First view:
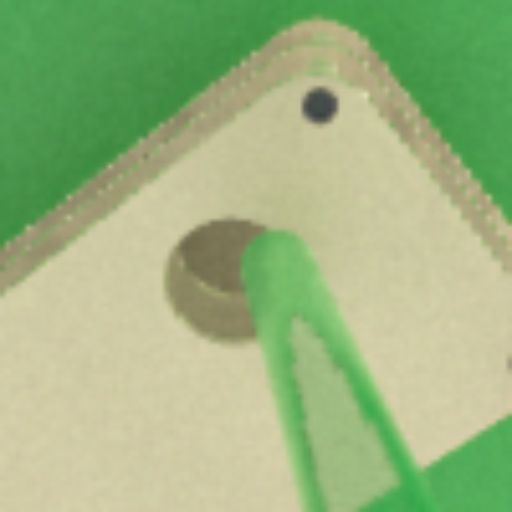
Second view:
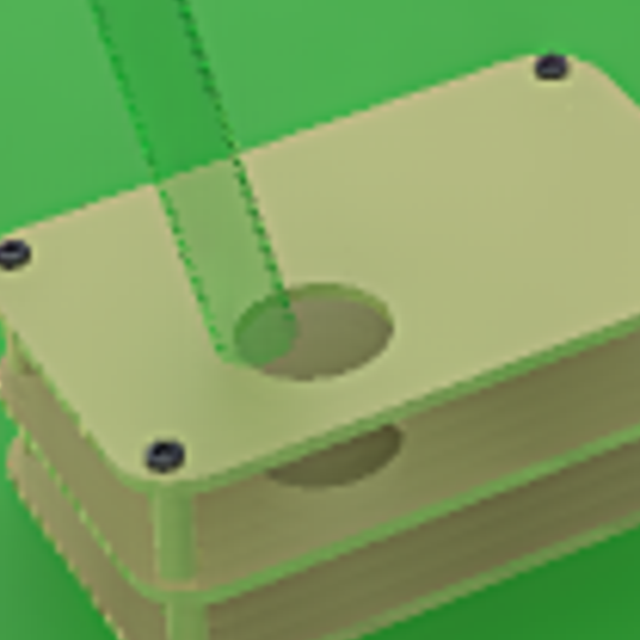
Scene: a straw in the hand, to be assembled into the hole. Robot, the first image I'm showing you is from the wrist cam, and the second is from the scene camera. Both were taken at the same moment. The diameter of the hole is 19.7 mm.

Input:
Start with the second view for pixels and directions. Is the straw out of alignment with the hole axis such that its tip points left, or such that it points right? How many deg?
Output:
9° right

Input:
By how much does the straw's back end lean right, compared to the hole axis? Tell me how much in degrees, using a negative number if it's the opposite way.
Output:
-9

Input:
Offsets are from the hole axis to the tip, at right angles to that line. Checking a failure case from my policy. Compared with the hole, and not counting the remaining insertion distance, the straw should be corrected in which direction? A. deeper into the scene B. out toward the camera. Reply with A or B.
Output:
A

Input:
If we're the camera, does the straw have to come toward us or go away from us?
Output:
away from us

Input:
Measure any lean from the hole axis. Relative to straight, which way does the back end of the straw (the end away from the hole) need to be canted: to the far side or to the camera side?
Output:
Far side

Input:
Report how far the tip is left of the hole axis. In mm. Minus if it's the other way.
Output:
7
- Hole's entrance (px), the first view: (232, 283)
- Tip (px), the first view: (277, 266)
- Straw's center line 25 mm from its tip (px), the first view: (292, 307)
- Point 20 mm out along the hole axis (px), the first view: (223, 343)
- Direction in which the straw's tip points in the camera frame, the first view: [0.00, -0.23, 0.97]
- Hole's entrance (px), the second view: (313, 331)
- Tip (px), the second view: (255, 335)
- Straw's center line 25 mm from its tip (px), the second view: (204, 190)
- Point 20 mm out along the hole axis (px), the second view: (299, 196)
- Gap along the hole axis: 1 mm
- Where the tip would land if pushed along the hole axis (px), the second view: (256, 343)
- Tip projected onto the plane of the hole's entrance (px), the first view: (277, 263)

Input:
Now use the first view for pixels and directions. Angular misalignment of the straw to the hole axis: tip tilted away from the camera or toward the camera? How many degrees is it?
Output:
11° away

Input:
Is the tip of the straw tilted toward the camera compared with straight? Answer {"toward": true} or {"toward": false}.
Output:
{"toward": false}

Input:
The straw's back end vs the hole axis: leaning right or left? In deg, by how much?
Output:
5° right

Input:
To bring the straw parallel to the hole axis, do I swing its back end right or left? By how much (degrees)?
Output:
5° left

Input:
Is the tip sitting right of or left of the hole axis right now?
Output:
Right

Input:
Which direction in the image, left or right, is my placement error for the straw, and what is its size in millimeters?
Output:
Right, 6 mm
